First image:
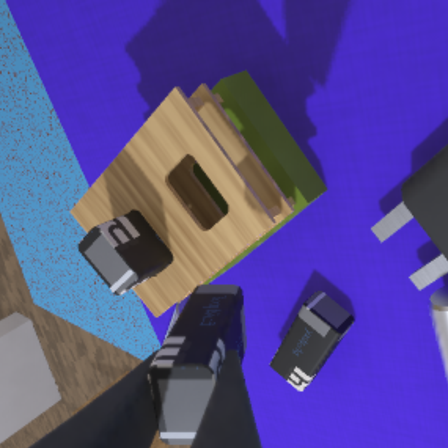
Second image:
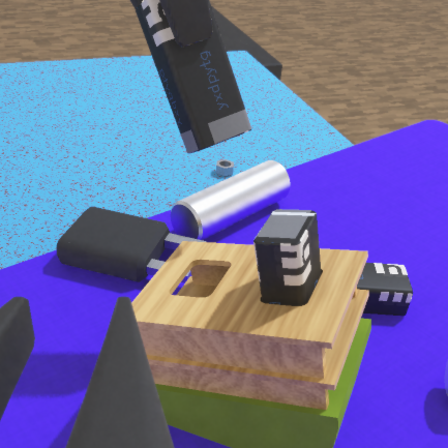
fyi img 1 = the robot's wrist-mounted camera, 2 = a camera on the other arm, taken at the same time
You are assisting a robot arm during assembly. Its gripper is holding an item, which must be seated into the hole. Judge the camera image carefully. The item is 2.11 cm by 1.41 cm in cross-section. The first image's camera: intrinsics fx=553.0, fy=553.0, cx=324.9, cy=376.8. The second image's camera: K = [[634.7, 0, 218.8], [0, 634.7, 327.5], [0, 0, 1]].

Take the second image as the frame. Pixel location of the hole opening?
(200, 277)
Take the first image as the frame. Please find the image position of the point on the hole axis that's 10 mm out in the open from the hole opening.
(179, 201)
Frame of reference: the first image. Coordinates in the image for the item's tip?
(221, 318)
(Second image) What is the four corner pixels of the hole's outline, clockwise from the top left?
(193, 258), (233, 261), (208, 298), (166, 294)
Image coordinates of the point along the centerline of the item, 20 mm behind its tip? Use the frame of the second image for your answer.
(199, 83)
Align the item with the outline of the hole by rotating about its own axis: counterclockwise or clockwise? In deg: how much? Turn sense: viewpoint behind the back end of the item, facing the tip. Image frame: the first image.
38° counterclockwise
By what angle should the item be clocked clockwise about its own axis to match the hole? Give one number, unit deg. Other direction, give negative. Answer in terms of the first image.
-38
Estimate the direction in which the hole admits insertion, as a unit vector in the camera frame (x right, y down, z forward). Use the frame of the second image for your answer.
[0.16, 0.80, 0.58]
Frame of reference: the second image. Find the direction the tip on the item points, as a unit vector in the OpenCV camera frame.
[0.34, 0.89, 0.29]
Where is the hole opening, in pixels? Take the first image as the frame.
(196, 193)
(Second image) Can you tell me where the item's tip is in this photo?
(219, 142)
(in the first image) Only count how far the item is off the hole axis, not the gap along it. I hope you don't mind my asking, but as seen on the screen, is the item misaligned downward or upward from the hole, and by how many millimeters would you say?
Downward, 35 mm
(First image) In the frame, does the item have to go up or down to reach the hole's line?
It has to go up in the frame.
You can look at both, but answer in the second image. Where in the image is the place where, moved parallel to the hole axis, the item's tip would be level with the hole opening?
(233, 225)
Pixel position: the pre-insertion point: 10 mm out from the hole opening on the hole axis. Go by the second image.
(195, 251)
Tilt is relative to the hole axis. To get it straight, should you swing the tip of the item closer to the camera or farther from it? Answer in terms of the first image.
closer
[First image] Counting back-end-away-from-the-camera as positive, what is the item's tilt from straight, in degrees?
-18 degrees
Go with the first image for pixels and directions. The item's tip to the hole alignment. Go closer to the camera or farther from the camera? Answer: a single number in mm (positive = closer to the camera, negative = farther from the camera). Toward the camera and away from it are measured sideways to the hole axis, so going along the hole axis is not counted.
-7
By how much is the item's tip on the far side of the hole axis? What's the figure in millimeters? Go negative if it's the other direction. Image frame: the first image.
-7
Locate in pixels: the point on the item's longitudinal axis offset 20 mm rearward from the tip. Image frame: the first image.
(208, 349)
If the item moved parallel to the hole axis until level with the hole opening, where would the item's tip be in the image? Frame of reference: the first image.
(268, 280)
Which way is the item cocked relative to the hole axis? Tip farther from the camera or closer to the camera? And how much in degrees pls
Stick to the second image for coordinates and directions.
18° closer
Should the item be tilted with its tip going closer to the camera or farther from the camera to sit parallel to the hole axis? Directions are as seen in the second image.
Farther
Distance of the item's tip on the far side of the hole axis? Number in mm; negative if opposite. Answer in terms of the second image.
33
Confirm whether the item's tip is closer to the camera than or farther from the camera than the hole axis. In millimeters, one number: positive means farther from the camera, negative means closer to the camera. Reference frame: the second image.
33
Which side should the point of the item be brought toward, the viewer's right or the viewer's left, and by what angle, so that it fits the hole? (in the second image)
The viewer's left, 10°
